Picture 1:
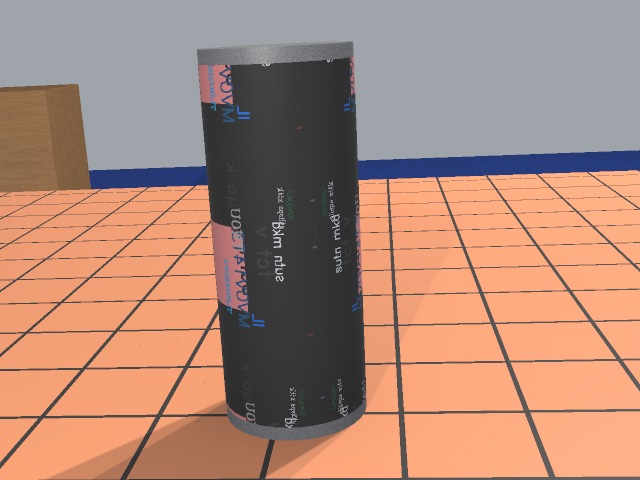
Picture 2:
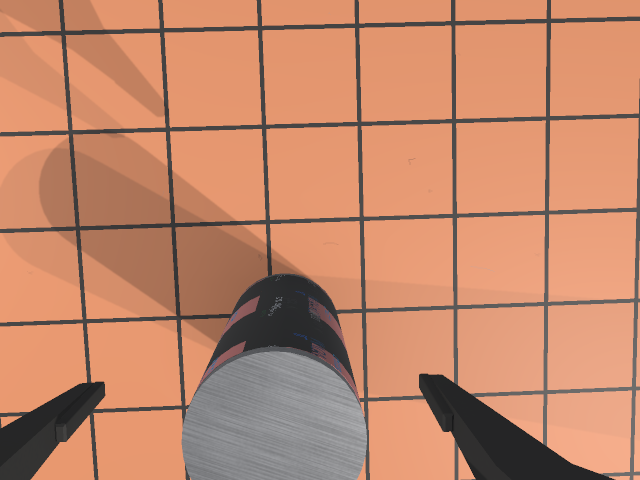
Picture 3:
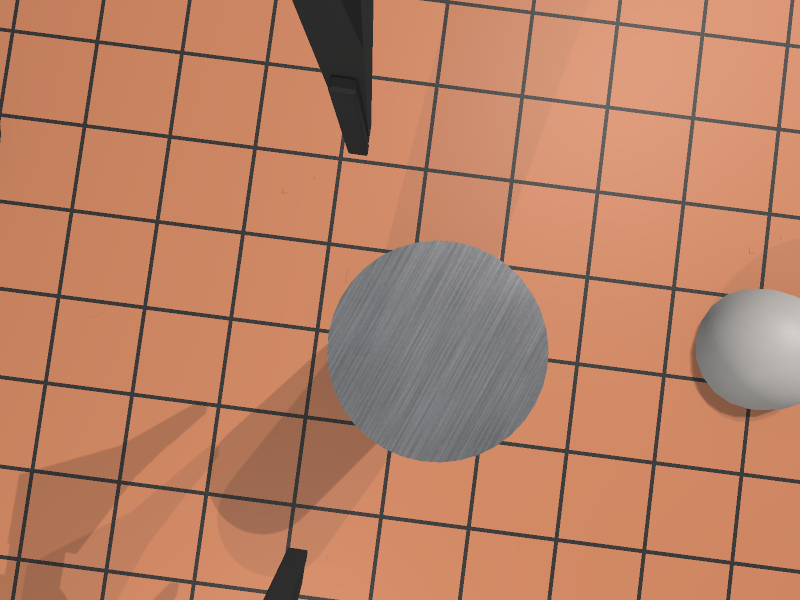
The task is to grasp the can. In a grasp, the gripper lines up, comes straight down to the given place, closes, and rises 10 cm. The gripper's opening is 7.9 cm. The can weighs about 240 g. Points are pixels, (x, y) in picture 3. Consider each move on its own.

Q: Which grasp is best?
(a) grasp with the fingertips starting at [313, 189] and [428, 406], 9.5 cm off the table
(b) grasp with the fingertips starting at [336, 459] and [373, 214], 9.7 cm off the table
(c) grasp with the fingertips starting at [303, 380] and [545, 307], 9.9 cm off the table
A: (c)

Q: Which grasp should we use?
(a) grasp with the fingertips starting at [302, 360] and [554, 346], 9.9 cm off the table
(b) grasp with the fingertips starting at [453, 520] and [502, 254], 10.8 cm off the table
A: (a)

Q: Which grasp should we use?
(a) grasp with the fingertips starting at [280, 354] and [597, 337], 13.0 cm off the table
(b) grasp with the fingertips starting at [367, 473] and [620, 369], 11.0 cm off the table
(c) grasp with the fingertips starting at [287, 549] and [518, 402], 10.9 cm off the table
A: (a)
